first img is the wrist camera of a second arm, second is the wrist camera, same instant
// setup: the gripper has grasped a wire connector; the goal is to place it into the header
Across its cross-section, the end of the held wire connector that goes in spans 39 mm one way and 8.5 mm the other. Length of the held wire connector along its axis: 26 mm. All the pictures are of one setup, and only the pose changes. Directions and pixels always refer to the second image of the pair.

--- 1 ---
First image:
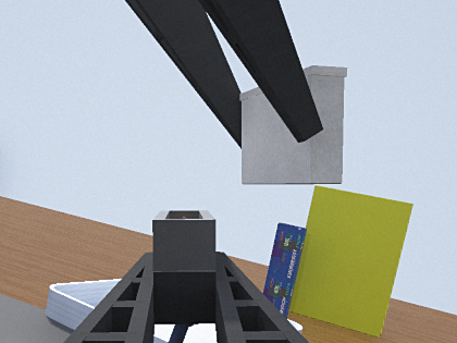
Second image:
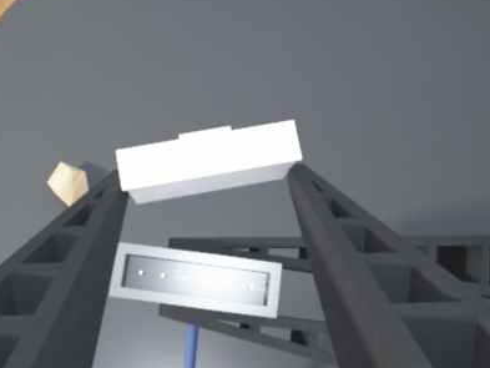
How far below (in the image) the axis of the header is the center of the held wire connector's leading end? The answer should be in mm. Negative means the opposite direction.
-26.9
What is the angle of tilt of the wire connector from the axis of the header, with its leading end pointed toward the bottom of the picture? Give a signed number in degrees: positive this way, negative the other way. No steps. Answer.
0
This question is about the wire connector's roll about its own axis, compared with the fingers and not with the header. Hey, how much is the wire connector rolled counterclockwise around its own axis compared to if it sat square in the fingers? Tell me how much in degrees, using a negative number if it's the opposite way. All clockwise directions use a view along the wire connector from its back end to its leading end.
8
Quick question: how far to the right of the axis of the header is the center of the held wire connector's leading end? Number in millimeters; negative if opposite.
3.0
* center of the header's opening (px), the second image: (196,279)

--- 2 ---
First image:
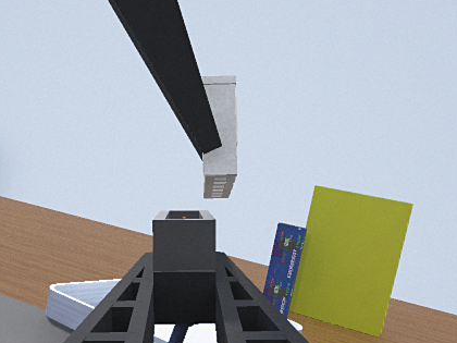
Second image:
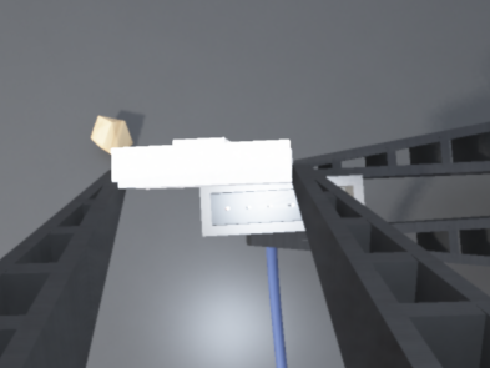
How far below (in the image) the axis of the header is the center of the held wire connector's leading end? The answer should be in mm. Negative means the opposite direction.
-9.2
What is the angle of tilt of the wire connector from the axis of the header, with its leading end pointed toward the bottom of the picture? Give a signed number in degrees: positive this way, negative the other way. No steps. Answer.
-1
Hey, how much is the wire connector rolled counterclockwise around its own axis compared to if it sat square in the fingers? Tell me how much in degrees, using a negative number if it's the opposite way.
0
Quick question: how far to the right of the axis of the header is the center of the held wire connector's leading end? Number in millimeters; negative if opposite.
-17.7
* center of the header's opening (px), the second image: (282,205)

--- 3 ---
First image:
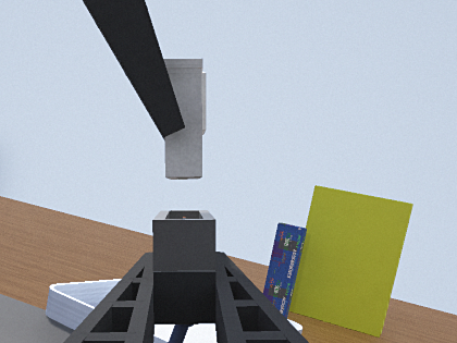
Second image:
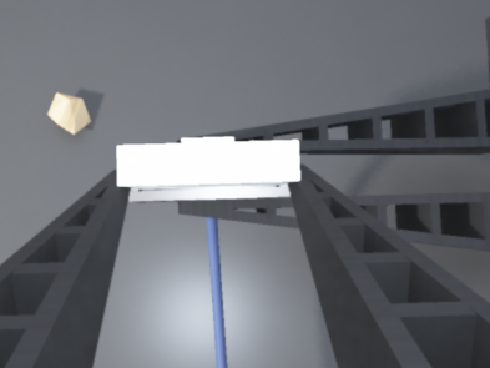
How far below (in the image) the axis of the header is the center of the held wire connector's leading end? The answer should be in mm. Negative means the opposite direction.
0.0
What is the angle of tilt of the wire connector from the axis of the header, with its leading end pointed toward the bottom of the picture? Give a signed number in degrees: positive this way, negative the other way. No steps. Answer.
0
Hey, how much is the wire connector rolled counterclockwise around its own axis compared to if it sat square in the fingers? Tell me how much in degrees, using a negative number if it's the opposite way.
0
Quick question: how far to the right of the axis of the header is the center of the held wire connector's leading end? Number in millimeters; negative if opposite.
0.0
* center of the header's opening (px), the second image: (208,173)

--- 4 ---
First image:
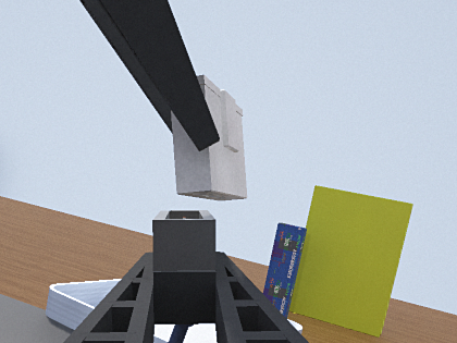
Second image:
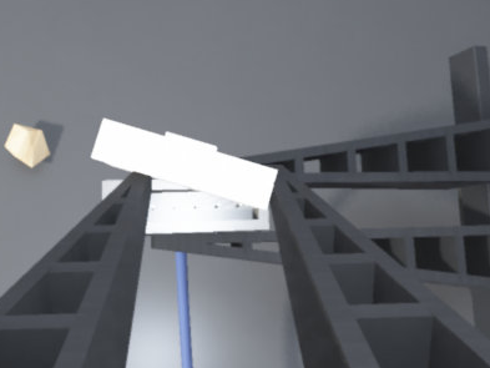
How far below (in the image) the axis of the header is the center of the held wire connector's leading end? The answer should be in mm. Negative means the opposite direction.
-8.5
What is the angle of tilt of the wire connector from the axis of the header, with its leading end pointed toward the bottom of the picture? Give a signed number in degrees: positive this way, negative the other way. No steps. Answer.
-4
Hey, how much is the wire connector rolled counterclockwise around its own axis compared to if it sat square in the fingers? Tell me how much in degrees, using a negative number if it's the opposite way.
-18
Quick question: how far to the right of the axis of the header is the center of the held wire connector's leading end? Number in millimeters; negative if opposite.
0.3
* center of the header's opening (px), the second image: (186,205)
